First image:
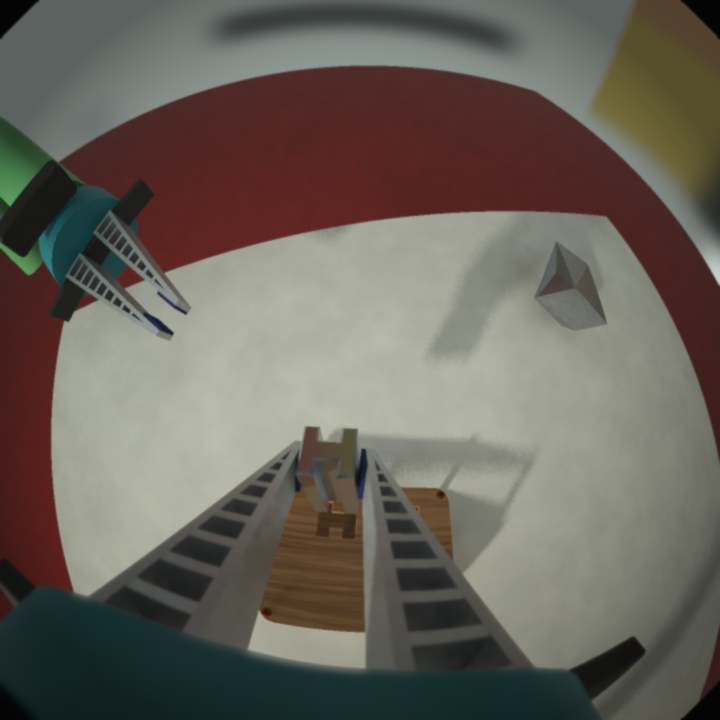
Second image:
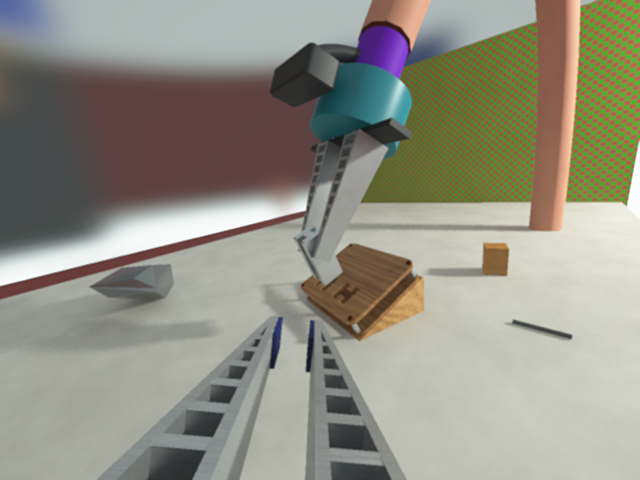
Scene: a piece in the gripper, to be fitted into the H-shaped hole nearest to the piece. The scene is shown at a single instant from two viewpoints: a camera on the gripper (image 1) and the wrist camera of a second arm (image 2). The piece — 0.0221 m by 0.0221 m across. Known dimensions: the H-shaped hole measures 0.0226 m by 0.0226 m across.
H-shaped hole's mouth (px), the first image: [337, 519]
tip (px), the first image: [338, 494]
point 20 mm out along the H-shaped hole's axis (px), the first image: [337, 510]
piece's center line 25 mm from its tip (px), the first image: [334, 476]
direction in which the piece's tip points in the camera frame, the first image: [0.02, 0.71, 0.71]
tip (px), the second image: [328, 275]
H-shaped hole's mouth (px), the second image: [344, 292]
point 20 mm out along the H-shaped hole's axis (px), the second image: [336, 278]
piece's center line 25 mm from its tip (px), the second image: [318, 256]
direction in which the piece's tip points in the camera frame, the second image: [0.38, 0.80, 0.47]
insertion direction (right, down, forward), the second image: [0.45, 0.79, 0.41]
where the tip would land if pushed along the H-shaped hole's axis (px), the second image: [340, 296]
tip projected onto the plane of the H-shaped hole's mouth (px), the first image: [338, 510]
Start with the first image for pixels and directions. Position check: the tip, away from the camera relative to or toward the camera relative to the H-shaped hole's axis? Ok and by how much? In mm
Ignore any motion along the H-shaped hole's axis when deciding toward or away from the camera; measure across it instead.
away, 6.0 mm
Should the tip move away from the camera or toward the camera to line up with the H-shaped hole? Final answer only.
toward
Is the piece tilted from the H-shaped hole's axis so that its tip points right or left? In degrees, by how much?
right, 5°
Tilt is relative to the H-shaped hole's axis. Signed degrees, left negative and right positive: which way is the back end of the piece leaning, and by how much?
-5°
